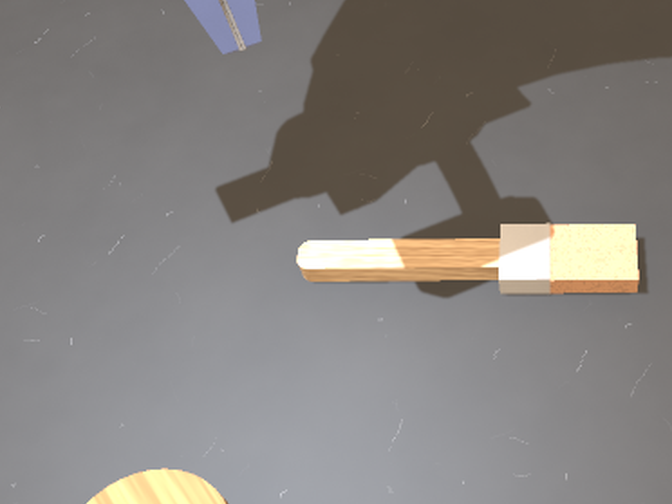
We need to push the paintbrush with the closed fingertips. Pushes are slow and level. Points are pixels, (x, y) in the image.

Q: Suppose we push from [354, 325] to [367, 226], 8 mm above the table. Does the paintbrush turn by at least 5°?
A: Yes.
